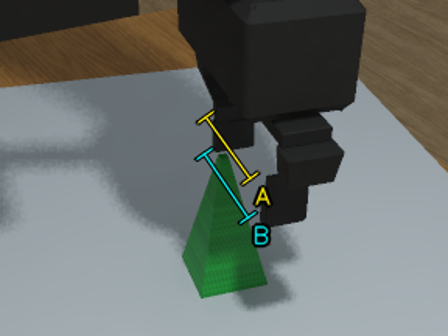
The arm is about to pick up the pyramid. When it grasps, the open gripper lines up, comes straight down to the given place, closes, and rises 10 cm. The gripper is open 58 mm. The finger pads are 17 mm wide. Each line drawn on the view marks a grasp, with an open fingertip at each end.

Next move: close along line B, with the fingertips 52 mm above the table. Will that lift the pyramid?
Yes.
